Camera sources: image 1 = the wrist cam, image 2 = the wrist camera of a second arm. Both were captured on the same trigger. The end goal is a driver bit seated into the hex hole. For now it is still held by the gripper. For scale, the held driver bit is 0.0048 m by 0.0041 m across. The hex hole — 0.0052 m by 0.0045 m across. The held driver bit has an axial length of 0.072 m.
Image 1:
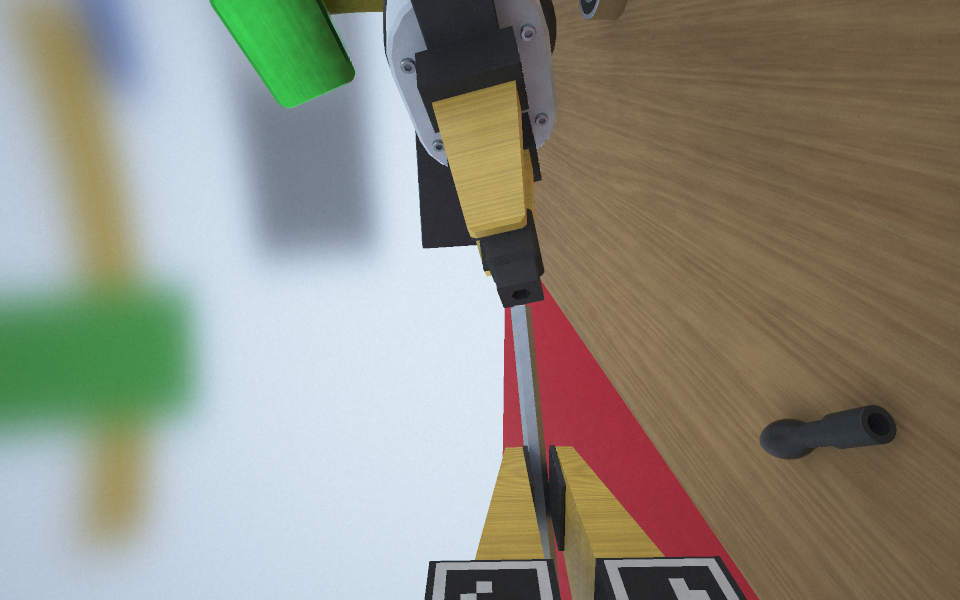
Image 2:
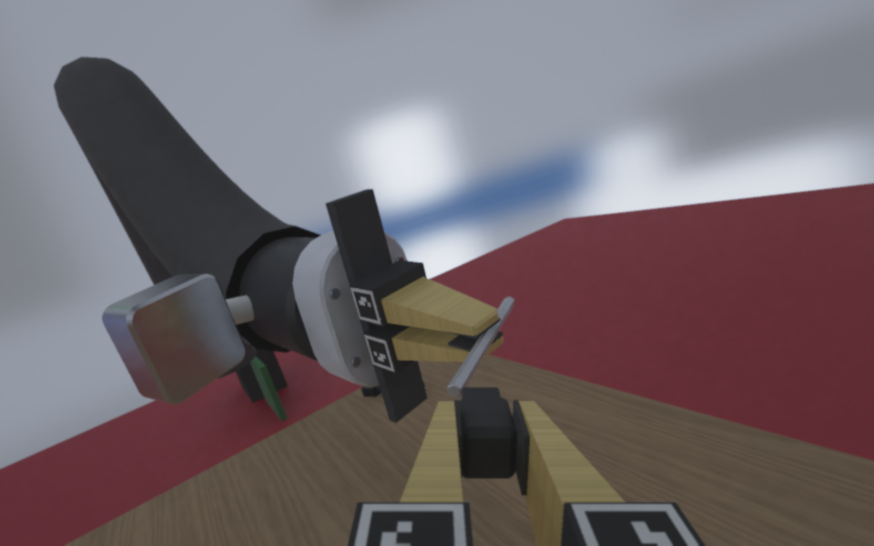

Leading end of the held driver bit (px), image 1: (520, 306)
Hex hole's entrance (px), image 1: (521, 294)
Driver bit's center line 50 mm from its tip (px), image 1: (542, 527)
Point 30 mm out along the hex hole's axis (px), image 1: (540, 405)
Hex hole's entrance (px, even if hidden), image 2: (479, 404)
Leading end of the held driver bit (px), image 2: (453, 391)
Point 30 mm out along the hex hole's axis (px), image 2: (472, 360)
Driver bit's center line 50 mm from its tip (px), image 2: (496, 322)
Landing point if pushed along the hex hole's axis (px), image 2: (454, 404)
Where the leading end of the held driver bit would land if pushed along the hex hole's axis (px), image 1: (516, 280)

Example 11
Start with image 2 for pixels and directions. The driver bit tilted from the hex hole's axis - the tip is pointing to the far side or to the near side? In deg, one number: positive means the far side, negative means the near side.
3.1

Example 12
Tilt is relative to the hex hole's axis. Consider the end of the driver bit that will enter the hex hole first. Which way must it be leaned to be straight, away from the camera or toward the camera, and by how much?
Toward the camera, 3.1°

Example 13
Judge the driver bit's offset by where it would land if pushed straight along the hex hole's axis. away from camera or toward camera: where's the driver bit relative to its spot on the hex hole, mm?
toward camera, 1.0 mm

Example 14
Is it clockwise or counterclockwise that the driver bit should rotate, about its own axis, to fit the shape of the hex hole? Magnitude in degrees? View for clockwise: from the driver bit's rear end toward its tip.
Counterclockwise, 1.8 degrees
